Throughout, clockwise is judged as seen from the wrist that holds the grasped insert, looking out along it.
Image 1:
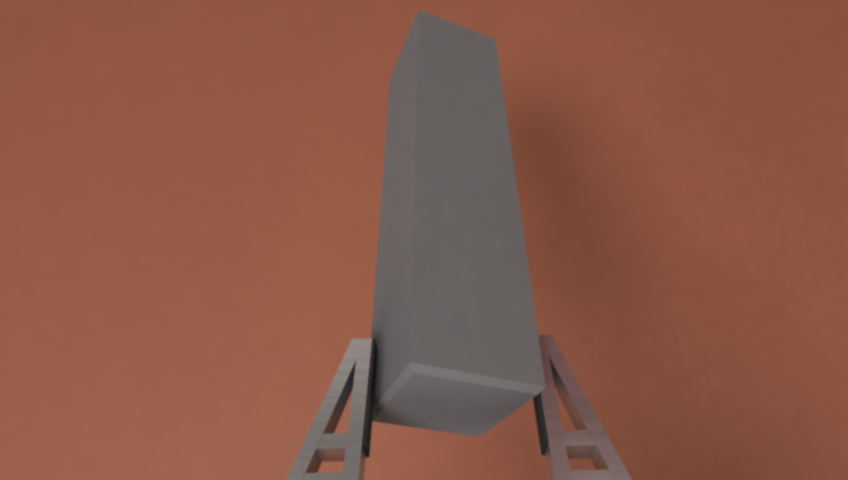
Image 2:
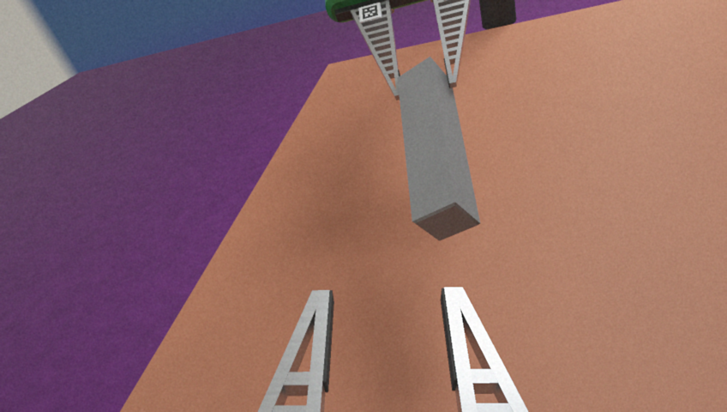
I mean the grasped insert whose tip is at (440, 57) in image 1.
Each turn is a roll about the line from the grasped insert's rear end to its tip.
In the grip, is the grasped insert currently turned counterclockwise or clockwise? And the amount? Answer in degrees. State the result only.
24° clockwise
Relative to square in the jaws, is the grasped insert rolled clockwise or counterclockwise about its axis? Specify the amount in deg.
24° clockwise
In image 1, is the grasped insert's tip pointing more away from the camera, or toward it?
away
